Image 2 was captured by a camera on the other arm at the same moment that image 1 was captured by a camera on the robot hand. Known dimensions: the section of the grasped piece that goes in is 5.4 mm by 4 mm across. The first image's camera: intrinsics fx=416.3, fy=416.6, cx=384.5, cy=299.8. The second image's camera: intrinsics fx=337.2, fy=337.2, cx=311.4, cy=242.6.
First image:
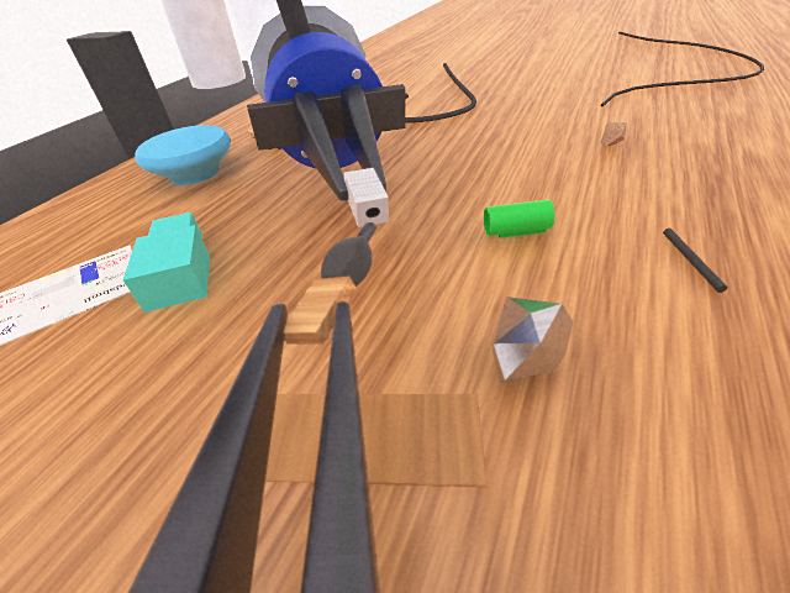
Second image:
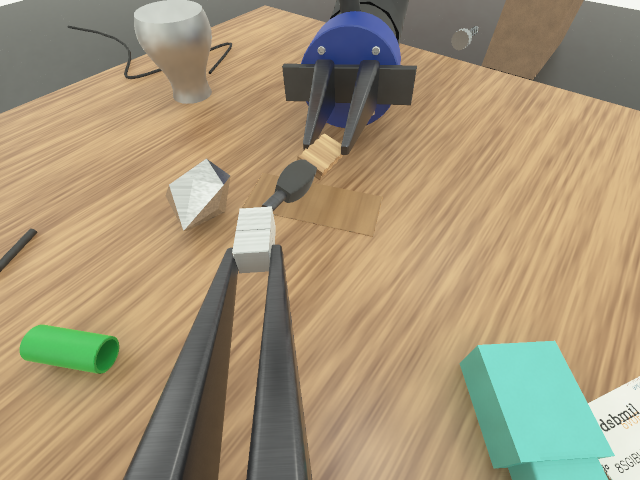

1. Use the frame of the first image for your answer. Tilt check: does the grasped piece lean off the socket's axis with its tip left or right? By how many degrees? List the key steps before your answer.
Tip at (370, 226)
50 mm back along its center line: (313, 318)
If it were straight, that would be at (409, 320)
The difference has a component of 87.1 px left
At about 3.23 px/mm, that's 87.1 / 3.23 = 27.0 mm
Its back end leans asin(27.0 / 50) = 33° that way, so its tip points right
Answer: right, 33°

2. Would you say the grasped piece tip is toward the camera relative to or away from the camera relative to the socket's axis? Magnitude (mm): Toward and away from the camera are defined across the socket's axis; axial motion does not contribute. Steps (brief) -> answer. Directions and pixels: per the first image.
The first image: tip at (370, 226), socket at (372, 212)
The second image: tip at (266, 209), socket at (258, 218)
Let g be the gap along the axis, d the offset away from the first image's camera, and s the offset to the right in the first image
s ≈ -3.0 mm
In the first image it looks 4.5 mm out along the axis: 0.59 g + 0.81 d + 0.01 s = 4.5
In the second image it looks 4.2 mm out along the axis: 0.67 g - 0.74 d + 0.02 s = 4.2
Solving: g = 6.9 mm, d = 0.5 mm
Answer: away, 0.5 mm

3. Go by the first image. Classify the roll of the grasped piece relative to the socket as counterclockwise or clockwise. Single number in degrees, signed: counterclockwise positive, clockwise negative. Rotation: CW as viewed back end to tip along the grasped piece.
+21

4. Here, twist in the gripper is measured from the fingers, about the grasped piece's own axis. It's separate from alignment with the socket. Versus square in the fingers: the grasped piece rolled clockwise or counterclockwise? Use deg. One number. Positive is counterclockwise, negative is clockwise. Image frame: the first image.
+21

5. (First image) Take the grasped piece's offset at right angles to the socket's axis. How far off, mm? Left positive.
3.0 mm

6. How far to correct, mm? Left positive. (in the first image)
-3.0 mm
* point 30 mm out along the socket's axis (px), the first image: (393, 260)
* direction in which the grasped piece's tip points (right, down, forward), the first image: [0.33, -0.68, 0.65]
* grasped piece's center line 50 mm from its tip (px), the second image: (325, 152)
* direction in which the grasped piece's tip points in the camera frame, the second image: [-0.53, 0.64, -0.55]
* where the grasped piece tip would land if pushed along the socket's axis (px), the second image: (265, 220)
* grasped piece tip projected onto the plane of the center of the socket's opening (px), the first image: (366, 216)
